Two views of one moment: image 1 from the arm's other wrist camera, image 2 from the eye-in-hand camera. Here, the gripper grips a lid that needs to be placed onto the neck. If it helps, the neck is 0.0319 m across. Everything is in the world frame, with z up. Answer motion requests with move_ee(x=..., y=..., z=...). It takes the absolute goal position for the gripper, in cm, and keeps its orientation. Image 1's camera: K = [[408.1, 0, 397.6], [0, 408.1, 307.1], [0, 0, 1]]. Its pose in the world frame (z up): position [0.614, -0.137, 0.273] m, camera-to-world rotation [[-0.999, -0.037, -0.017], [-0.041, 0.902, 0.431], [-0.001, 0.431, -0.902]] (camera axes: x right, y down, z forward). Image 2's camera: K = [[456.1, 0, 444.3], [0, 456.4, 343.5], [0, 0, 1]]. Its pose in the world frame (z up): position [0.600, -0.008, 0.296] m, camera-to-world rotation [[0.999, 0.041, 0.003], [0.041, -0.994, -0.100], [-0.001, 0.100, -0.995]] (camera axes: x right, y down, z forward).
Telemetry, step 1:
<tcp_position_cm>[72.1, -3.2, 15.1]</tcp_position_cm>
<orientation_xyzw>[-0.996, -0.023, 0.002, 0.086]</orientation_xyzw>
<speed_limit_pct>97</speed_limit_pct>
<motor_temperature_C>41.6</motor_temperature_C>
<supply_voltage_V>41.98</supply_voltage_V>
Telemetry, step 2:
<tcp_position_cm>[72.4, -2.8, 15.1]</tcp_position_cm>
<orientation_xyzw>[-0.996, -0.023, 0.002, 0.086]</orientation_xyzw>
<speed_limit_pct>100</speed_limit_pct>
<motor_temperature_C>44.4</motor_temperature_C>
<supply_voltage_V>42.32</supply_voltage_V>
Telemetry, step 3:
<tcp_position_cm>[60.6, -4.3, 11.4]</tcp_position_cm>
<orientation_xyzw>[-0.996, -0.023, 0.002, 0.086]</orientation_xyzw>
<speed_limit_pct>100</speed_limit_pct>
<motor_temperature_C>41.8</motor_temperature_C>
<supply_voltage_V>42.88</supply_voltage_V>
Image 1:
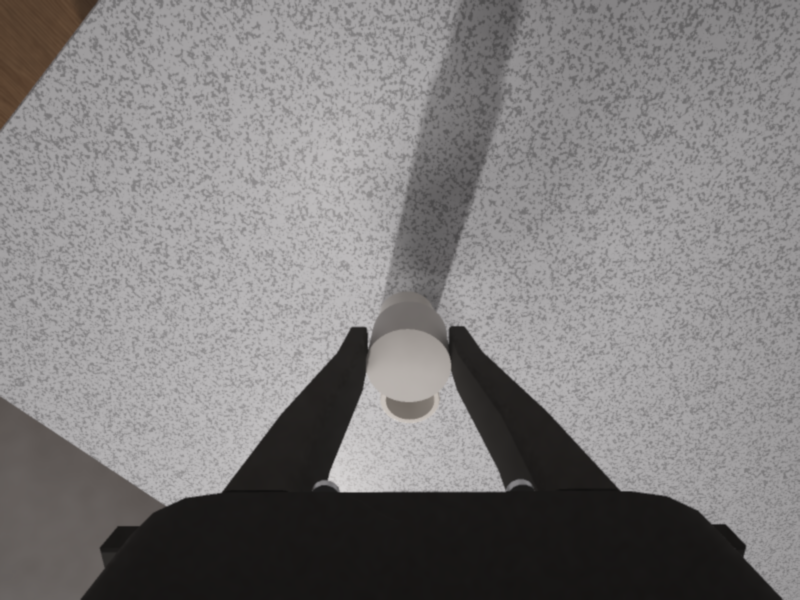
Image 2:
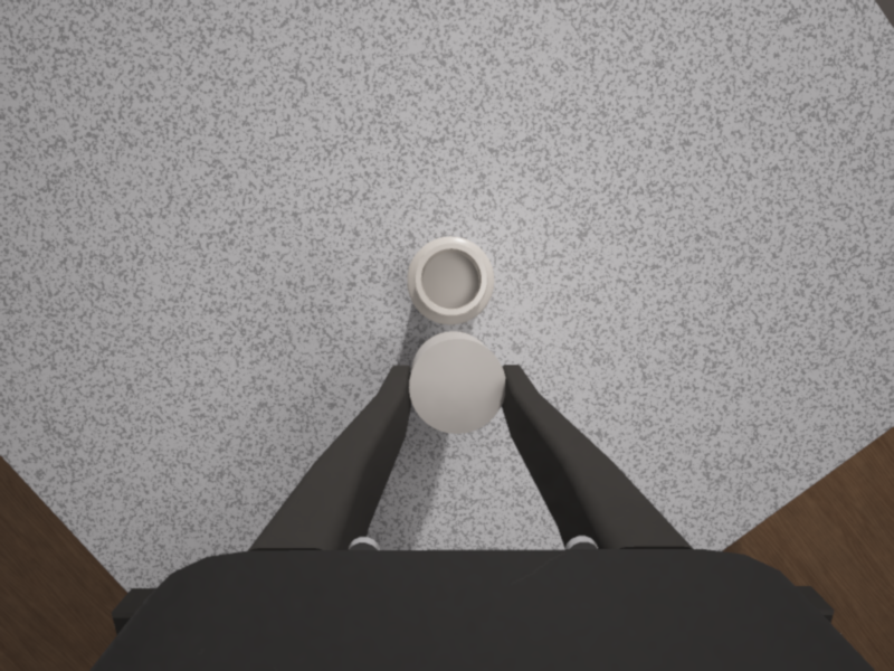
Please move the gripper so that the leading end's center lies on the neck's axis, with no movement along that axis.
move_ee(x=60.3, y=-0.3, z=11.4)
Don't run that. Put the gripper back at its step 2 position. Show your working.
Now at [60.6, -4.3, 11.4]
Move by [11.8, 1.5, 3.7]
x: 60.6 + 11.8 = 72.4
y: -4.3 + 1.5 = -2.8
z: 11.4 + 3.7 = 15.1
Final answer: move_ee(x=72.4, y=-2.8, z=15.1)
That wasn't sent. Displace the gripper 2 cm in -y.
move_ee(x=60.6, y=-6.3, z=11.4)
